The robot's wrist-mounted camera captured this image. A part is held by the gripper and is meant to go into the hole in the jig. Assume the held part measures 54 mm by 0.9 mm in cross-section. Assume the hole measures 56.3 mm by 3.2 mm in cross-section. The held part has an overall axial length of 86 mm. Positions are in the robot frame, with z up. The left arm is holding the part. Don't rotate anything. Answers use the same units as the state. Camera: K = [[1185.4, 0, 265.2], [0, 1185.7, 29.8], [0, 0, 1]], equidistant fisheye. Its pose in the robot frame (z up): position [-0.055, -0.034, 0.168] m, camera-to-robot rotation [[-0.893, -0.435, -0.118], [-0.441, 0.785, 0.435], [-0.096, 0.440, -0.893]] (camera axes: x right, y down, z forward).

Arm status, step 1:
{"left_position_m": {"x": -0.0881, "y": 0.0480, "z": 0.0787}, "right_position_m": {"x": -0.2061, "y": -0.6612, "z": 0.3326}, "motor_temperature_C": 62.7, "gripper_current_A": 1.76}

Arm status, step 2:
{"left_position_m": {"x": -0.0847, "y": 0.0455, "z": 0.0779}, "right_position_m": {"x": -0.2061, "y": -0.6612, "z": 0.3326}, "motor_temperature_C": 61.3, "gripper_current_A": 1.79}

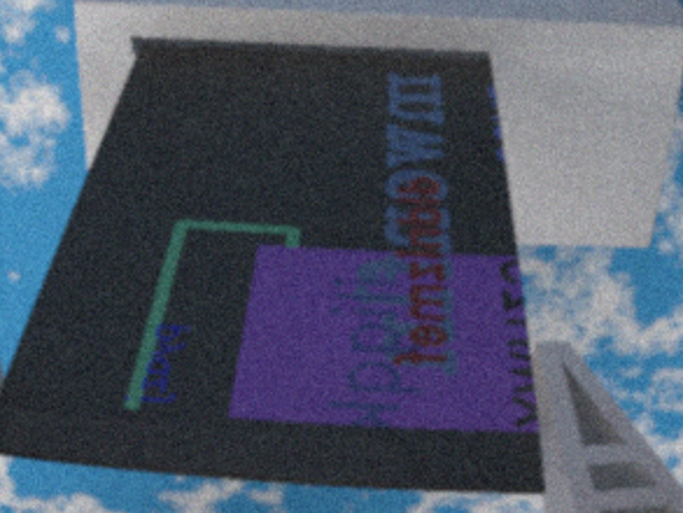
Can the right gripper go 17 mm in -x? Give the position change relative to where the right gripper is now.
{"x": -0.0170, "y": 0.0000, "z": 0.0000}
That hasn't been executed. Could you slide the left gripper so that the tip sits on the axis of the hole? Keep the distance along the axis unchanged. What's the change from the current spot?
{"x": 0.0004, "y": 0.0007, "z": 0.0000}
